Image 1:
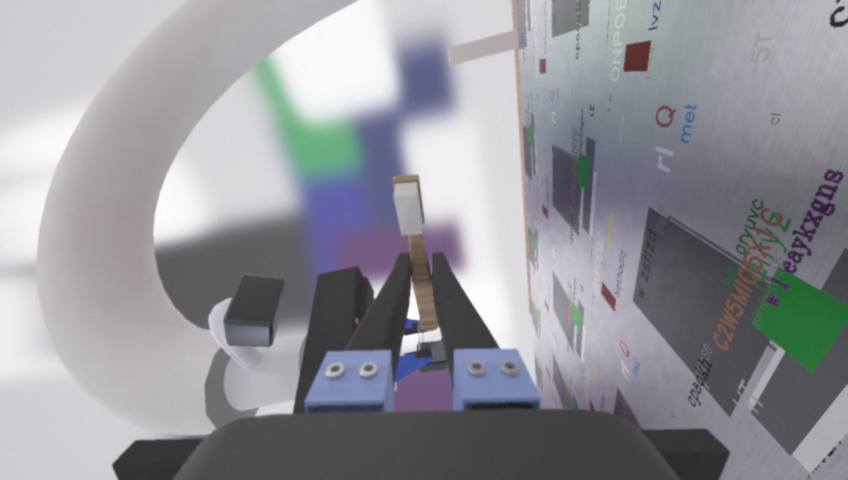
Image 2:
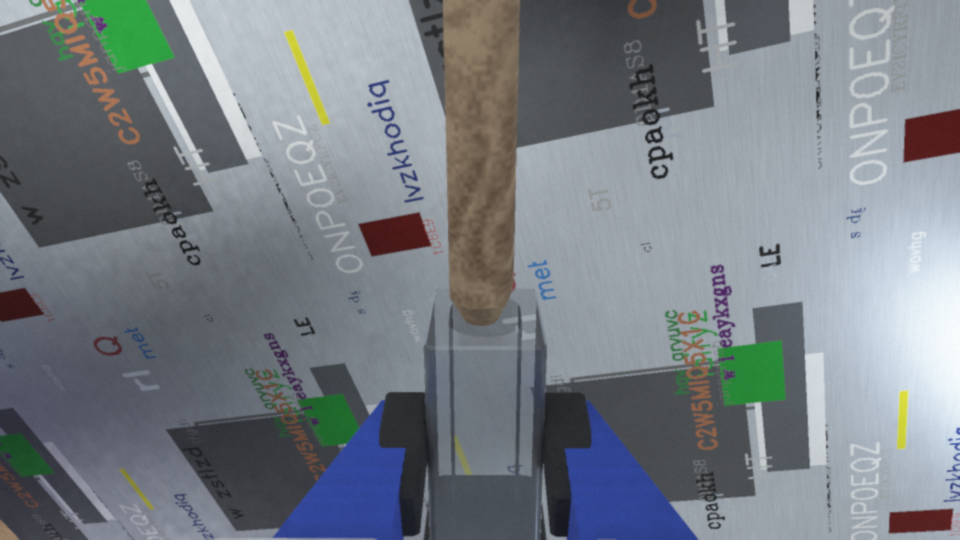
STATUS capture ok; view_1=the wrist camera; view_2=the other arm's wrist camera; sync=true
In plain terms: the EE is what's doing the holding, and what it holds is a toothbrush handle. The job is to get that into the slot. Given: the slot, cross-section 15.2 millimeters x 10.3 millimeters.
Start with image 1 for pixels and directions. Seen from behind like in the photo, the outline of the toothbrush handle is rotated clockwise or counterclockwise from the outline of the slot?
clockwise
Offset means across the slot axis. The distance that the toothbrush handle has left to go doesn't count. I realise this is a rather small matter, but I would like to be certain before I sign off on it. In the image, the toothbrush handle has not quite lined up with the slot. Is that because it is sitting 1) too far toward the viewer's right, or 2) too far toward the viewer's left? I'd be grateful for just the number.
2
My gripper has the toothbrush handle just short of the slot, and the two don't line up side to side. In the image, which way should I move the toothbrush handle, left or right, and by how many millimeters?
Right, 2.1 mm
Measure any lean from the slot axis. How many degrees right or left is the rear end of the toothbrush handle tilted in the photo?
5.5° left.
